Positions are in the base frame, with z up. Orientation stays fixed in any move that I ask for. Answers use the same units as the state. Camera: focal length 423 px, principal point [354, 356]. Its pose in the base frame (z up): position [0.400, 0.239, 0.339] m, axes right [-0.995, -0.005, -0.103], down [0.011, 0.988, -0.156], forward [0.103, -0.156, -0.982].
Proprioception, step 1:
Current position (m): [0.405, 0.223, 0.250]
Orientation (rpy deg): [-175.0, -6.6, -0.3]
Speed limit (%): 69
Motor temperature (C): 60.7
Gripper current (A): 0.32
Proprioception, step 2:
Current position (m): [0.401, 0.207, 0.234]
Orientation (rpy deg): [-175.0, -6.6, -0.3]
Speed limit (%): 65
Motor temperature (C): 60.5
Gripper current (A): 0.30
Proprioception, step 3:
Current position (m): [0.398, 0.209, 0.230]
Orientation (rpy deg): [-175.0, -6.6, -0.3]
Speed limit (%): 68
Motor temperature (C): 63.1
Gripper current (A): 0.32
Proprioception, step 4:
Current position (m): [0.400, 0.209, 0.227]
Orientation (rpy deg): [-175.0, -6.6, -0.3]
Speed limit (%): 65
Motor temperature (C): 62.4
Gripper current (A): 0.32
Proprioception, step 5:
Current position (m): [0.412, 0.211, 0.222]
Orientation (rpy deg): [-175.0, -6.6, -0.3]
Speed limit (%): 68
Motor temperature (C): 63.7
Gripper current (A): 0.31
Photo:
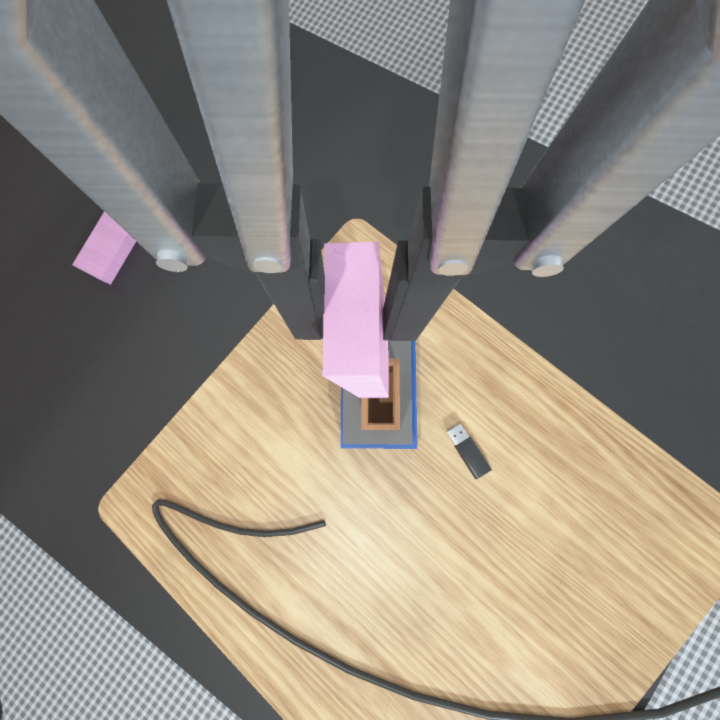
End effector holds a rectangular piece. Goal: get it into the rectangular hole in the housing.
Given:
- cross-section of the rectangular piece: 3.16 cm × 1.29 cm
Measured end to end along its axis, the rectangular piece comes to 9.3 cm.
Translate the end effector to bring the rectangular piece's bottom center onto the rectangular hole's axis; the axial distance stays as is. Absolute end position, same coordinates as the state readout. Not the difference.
[0.411, 0.222, 0.222]
